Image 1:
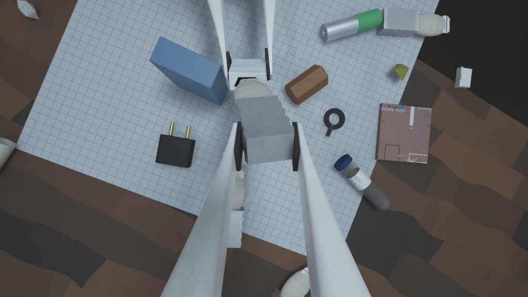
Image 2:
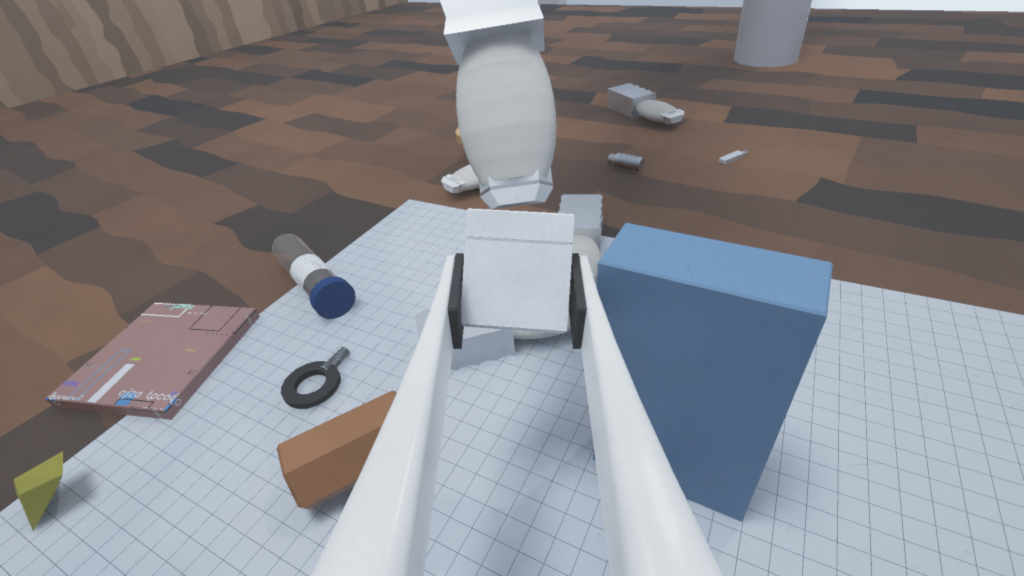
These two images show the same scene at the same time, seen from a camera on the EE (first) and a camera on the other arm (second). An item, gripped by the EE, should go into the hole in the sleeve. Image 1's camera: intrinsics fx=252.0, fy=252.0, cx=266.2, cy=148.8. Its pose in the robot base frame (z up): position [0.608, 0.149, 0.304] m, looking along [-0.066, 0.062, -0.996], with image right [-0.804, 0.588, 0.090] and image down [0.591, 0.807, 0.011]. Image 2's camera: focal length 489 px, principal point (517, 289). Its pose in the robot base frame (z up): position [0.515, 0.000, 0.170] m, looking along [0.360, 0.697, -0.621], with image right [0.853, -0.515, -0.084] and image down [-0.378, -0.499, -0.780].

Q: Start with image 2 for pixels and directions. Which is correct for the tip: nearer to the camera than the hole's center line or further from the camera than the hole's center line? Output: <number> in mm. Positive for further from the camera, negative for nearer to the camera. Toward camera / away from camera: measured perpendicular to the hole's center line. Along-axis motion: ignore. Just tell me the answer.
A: -1.0

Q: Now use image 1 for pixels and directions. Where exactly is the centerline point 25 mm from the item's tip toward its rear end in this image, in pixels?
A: (253, 95)

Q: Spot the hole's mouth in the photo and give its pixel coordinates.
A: (247, 81)

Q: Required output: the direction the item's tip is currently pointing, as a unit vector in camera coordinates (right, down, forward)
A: [-0.18, -0.60, 0.78]

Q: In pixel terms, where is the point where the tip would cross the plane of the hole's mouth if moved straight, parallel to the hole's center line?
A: (249, 80)

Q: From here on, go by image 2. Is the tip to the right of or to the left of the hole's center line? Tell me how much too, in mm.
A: 1.5 mm left

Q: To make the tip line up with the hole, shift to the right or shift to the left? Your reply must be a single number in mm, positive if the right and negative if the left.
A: 1.5

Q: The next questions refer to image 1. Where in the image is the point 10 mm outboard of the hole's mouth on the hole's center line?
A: (246, 87)

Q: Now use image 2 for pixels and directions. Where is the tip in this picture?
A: (517, 204)

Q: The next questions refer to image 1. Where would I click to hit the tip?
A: (248, 82)

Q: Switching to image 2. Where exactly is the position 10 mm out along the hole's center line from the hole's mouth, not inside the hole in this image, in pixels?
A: (524, 180)

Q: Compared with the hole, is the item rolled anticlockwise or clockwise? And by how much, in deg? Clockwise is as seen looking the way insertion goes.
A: 0 deg

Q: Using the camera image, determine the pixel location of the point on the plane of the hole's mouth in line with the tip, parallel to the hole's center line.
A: (516, 214)

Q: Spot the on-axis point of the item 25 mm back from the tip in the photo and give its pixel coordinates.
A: (506, 117)

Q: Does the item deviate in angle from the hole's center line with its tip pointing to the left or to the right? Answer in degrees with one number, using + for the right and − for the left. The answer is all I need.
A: 11

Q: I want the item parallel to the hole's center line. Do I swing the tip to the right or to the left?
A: left

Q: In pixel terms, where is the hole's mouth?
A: (522, 214)

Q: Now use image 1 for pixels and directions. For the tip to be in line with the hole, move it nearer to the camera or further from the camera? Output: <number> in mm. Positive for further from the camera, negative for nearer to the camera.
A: 1.4

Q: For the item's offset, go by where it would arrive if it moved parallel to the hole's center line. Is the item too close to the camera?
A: Yes.

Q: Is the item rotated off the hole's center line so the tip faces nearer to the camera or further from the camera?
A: further

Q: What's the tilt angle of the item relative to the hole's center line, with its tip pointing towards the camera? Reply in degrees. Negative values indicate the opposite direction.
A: -3
